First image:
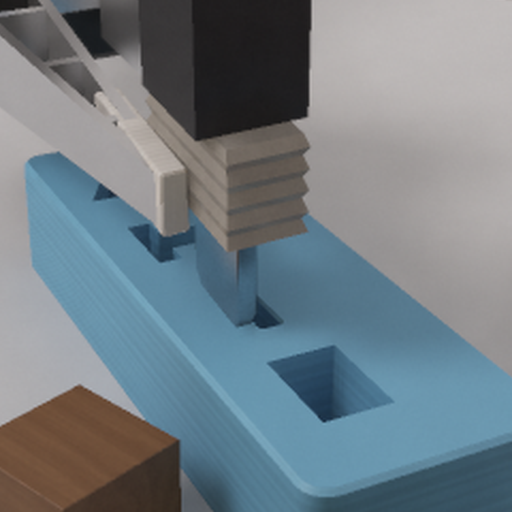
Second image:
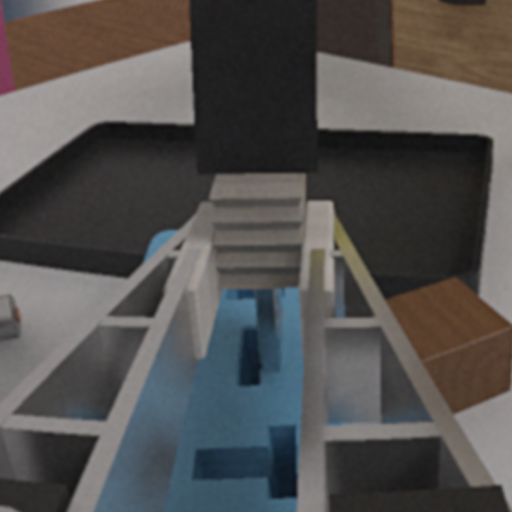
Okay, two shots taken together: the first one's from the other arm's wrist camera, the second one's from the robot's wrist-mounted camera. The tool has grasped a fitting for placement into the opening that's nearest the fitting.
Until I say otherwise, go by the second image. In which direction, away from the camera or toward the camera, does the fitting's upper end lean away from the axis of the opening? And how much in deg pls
5 degrees away
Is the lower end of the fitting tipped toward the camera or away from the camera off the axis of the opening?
Toward
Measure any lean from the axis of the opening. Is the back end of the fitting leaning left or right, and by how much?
Right, 3°
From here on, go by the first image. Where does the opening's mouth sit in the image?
(248, 301)
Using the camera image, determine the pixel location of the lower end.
(225, 302)
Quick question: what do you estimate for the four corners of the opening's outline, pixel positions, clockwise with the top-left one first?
(216, 282), (236, 277), (282, 322), (261, 327)
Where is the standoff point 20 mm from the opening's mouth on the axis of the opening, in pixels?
(249, 217)
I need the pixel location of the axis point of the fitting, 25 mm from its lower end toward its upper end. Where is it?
(224, 200)
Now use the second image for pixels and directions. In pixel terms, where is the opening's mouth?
(250, 354)
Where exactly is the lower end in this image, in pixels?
(273, 350)
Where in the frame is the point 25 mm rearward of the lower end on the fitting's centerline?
(266, 251)
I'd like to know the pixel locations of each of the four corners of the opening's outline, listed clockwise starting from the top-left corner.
(243, 327), (262, 326), (260, 383), (238, 385)
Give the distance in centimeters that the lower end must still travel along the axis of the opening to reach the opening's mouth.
0.10 cm
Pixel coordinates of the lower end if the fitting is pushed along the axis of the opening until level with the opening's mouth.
(273, 353)
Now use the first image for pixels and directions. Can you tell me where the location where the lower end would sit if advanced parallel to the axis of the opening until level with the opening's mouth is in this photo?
(225, 306)
